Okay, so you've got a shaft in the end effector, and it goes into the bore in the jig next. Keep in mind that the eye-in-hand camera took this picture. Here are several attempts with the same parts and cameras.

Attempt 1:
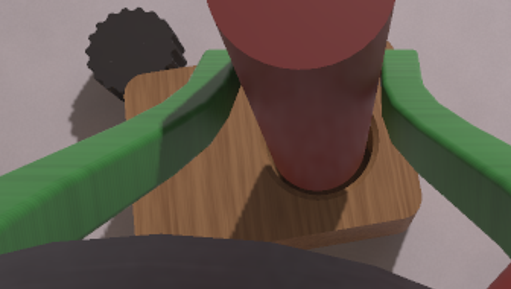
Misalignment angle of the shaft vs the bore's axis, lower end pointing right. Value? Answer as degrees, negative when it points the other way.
-2

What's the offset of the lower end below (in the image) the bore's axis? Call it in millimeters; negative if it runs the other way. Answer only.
3.1

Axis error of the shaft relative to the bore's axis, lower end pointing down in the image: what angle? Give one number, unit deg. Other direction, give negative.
0
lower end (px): (318, 143)

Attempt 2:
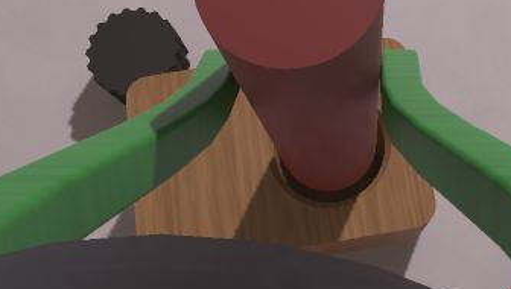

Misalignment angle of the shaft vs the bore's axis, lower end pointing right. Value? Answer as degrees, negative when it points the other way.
0

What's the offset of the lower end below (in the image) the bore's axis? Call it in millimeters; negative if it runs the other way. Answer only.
0.0

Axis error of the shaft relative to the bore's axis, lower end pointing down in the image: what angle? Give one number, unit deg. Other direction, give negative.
0
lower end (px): (328, 143)
